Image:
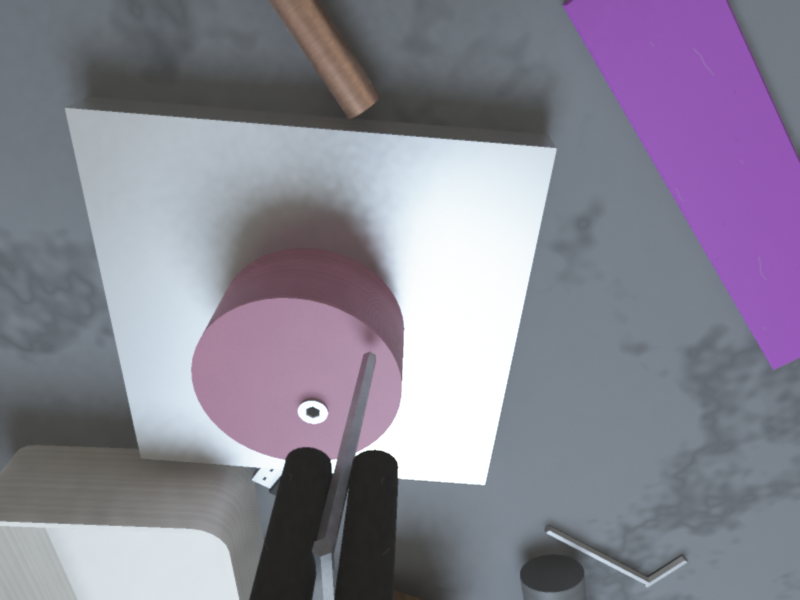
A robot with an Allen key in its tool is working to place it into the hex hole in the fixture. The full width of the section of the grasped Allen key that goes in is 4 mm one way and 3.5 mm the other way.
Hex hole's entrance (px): [312, 412]
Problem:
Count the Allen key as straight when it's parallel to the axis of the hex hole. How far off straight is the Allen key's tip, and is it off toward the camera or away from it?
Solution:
2°, away from the camera
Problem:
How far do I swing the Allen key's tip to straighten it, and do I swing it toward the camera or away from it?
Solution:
2°, toward the camera
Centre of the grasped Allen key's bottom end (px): [369, 357]
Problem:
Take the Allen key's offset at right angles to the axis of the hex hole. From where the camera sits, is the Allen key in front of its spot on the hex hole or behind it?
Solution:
in front
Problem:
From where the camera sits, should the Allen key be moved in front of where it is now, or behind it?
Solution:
behind
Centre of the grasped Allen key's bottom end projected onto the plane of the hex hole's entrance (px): [370, 353]
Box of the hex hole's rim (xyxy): [306, 407, 319, 417]
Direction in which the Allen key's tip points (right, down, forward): [0.09, -0.48, 0.87]
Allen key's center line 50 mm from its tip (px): [336, 497]
